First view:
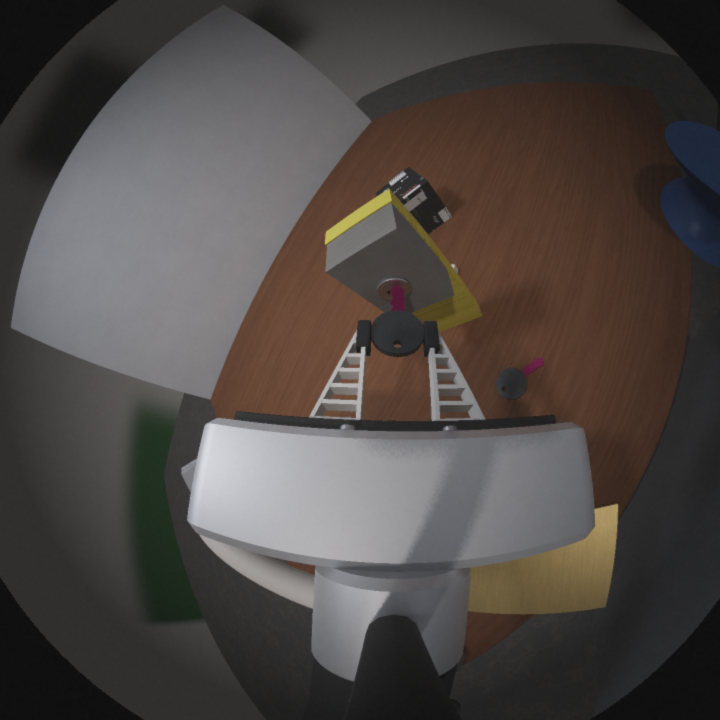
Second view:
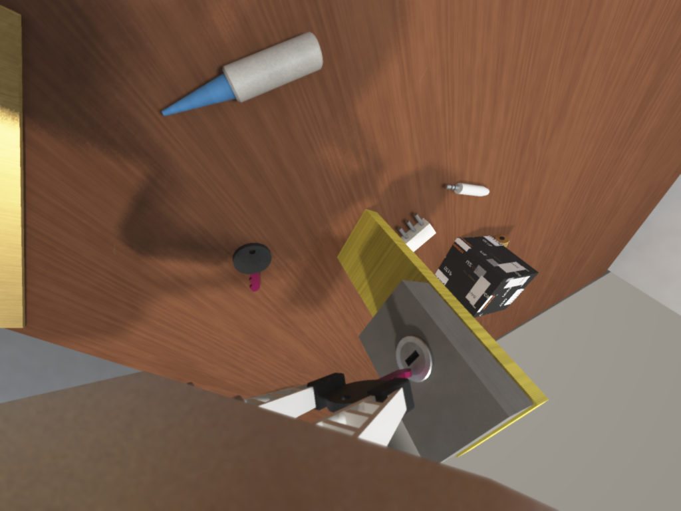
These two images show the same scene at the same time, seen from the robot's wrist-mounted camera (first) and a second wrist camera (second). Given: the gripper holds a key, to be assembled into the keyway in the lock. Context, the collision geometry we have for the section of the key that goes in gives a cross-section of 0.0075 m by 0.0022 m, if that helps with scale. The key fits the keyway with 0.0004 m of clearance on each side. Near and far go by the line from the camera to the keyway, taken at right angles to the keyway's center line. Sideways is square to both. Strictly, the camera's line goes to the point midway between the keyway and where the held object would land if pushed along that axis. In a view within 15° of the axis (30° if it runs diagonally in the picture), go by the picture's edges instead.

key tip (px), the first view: (396, 286)
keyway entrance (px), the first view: (393, 290)
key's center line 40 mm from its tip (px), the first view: (397, 350)
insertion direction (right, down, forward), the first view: [-0.05, -0.91, 0.42]
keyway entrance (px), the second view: (412, 358)
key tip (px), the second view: (409, 370)
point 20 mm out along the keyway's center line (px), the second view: (379, 363)
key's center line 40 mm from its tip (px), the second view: (341, 405)
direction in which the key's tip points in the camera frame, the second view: [0.73, 0.02, 0.68]
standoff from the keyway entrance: 1.5 mm
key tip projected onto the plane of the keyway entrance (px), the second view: (411, 370)
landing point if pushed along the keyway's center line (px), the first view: (396, 284)

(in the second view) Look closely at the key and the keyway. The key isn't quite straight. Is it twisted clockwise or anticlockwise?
clockwise

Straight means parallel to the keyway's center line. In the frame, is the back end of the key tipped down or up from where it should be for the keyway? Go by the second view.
down

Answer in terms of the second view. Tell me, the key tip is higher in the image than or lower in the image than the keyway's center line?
lower

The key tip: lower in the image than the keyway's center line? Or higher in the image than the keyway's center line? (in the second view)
lower

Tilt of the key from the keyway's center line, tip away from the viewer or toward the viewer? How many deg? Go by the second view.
away, 4°

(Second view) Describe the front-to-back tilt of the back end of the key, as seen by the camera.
Leaning toward the camera

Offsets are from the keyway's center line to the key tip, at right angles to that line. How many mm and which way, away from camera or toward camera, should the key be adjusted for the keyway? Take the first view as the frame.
4.9 mm away from the camera.
